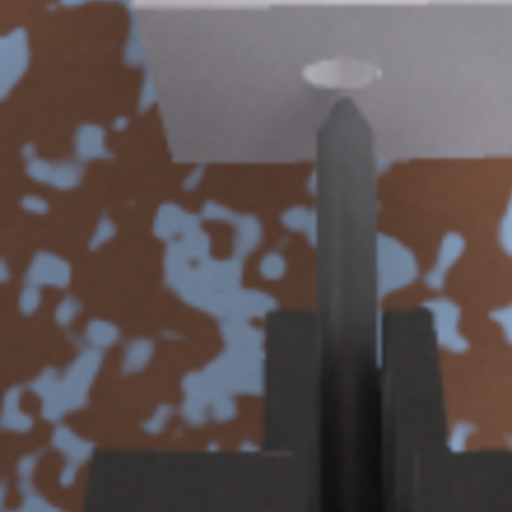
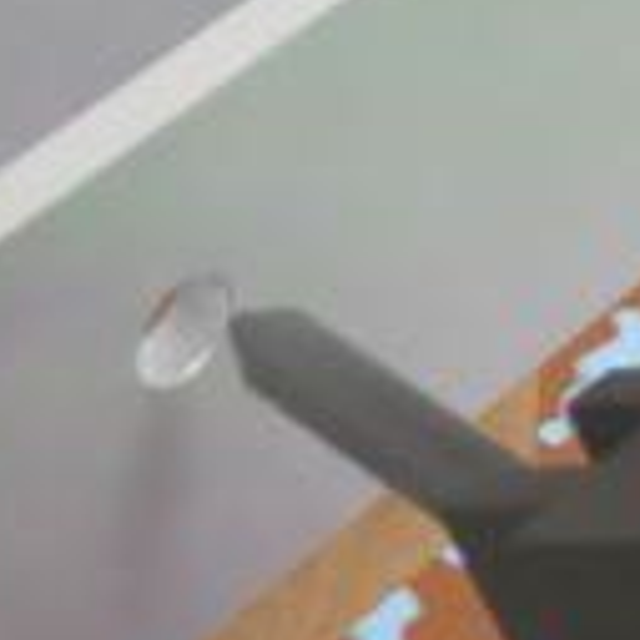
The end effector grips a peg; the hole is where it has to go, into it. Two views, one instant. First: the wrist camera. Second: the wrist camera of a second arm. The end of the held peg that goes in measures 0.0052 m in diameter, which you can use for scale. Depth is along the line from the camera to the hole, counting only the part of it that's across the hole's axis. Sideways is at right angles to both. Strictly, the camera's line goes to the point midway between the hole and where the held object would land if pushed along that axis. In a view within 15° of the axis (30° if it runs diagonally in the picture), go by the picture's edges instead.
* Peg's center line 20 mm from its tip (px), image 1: (347, 320)
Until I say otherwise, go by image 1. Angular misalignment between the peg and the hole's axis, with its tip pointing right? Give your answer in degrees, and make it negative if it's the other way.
1
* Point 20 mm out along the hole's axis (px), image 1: (349, 285)
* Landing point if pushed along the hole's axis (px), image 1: (344, 61)
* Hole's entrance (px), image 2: (184, 329)
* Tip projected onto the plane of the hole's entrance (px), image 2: (184, 287)
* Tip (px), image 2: (235, 321)
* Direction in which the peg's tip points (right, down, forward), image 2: [-0.67, -0.40, 0.62]
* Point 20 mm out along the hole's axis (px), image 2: (465, 516)
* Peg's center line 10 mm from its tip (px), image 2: (372, 415)
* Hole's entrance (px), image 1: (341, 73)
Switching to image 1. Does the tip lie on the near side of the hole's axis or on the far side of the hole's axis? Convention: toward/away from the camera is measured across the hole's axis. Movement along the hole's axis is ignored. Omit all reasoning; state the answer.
Near side
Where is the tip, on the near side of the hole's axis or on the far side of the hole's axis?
Near side
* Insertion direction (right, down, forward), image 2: [-0.69, -0.39, 0.61]
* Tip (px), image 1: (345, 100)
